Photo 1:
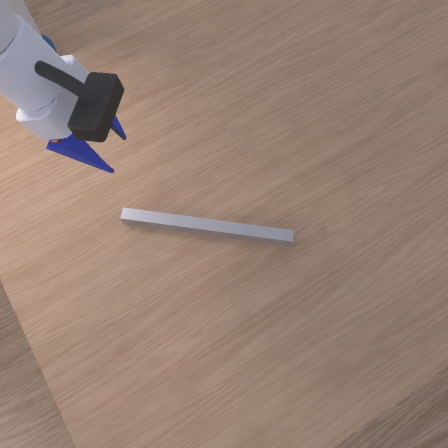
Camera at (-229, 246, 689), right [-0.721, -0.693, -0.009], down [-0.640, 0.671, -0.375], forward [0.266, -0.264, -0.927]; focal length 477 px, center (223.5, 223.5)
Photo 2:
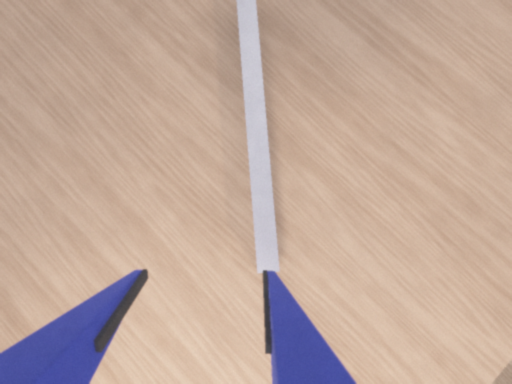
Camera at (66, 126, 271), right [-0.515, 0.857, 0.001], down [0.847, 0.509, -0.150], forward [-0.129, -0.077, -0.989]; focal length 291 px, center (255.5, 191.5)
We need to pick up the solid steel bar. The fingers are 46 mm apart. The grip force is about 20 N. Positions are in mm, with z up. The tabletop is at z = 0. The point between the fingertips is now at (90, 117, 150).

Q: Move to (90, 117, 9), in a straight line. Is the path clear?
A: No.

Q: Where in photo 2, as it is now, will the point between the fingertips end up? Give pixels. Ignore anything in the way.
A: (232, 253)

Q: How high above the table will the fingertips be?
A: 9 mm

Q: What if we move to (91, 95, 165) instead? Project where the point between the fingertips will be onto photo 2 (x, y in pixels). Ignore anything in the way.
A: (144, 249)

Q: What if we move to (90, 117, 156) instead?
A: (202, 275)

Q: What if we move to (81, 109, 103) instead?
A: (215, 242)

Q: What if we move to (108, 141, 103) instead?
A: (240, 317)

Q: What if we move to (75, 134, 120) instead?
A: (259, 259)

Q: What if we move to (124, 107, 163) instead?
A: (122, 350)
